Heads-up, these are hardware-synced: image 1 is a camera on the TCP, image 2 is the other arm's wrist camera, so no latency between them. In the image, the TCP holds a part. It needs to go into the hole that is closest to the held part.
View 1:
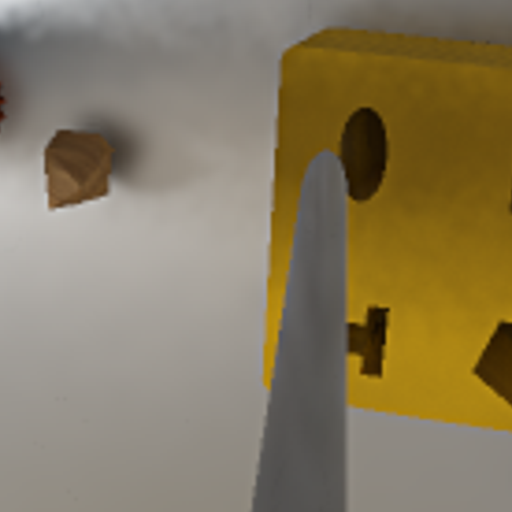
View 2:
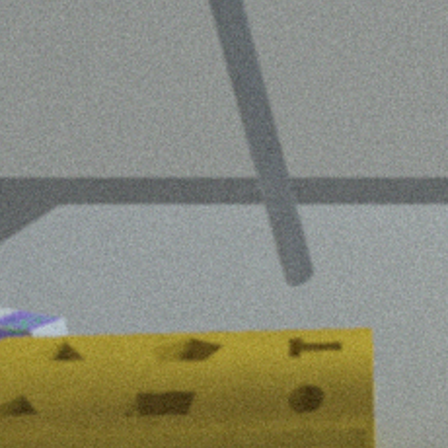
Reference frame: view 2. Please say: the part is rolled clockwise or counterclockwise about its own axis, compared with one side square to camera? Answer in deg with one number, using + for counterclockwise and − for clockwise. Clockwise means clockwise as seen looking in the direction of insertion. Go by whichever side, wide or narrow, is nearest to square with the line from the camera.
-8

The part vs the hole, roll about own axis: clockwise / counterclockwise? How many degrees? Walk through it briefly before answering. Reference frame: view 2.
Across its tip, its midline runs from (287,279) to (312,274)
Matched to the hole, that would run from (287,279) to (312,274)
So it's rolled about 0°
So: 0 degrees

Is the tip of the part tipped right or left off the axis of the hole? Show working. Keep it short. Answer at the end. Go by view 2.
Tip at (300,277)
50 mm back along its center line: (255,111)
If it were straight, that would be at (292,107)
The difference has a component of 37.0 px left
At about 3.62 px/mm, that's 37.0 / 3.62 = 10.2 mm
Its tail end leans asin(10.2 / 50) = 12° that way, so its tip points right
So: right
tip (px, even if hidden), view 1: (323,201)
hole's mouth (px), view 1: (362,155)
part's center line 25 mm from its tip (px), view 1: (319,253)
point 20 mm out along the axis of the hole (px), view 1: (344,180)
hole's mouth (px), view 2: (306,398)
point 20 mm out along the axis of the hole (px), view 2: (303,337)
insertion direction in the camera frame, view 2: [-0.01, 0.95, 0.30]
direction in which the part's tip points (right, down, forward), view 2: [0.19, 0.93, 0.31]
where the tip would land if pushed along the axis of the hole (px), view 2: (305,400)
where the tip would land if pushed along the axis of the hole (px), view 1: (363,147)
